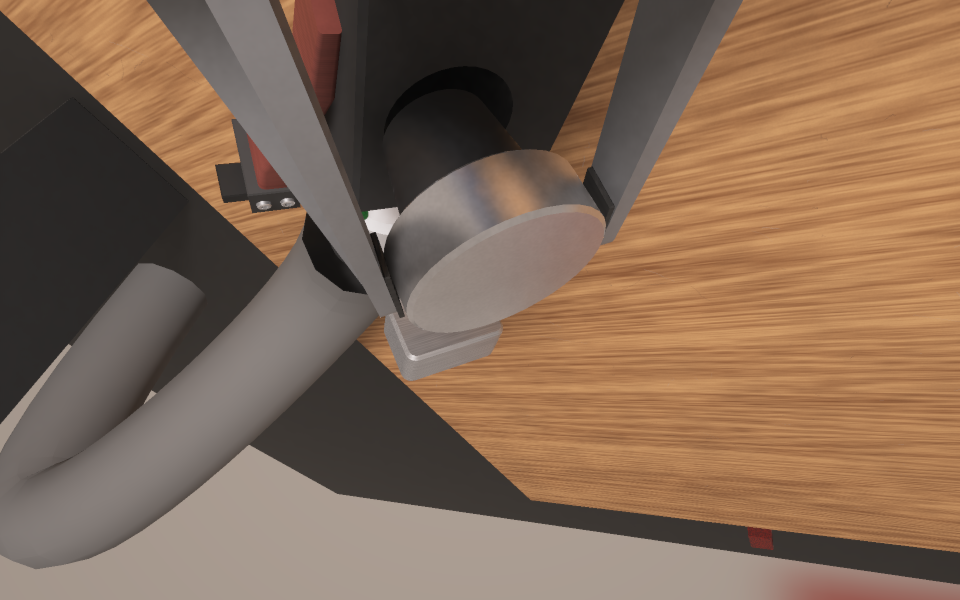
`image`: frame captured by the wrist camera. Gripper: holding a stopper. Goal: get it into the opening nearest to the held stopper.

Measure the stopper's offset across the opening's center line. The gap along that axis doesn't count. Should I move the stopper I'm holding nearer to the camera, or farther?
I should move it farther.

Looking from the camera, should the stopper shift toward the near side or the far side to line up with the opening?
Far side

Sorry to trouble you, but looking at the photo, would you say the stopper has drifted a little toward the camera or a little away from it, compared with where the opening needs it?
toward

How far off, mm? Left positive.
4.3 mm

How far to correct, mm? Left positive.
-4.3 mm

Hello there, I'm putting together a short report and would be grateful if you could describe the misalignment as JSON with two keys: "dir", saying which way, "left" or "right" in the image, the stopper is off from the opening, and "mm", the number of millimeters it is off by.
{"dir": "left", "mm": 4.3}

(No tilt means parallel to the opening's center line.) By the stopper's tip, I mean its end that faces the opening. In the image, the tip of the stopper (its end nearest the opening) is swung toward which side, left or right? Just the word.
left

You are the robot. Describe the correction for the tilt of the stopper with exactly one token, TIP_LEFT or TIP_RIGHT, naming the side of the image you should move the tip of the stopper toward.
TIP_RIGHT

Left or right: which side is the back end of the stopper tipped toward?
Right
